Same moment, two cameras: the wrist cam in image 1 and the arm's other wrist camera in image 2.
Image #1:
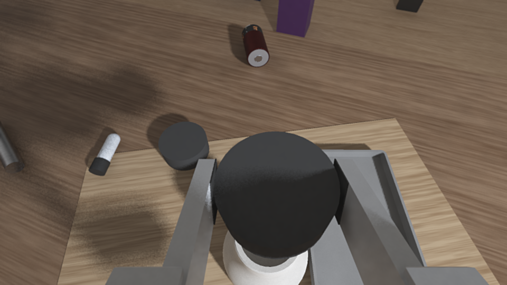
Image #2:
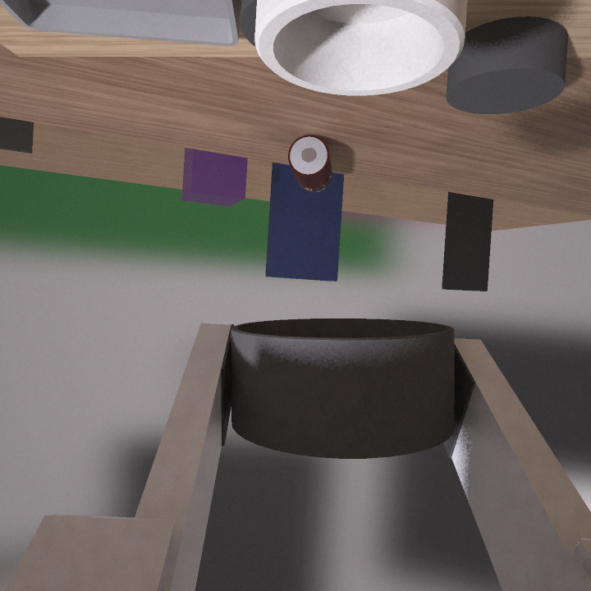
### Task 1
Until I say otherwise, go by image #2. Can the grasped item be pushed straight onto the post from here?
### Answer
No. Tilt the grasped item's tail end 4° left, pivoting on its leading end. Then guide it straight on.
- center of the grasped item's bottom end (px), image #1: (275, 201)
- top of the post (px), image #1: (268, 235)
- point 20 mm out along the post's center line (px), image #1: (269, 227)
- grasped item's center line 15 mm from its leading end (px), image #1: (275, 188)
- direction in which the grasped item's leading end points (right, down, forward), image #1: [0.07, 0.58, 0.82]
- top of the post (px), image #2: (356, 55)
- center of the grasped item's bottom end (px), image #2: (340, 326)
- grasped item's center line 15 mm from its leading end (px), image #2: (340, 388)
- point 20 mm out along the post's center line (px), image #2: (351, 139)
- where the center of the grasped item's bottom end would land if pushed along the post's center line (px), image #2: (357, 54)
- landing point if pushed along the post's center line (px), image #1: (267, 235)
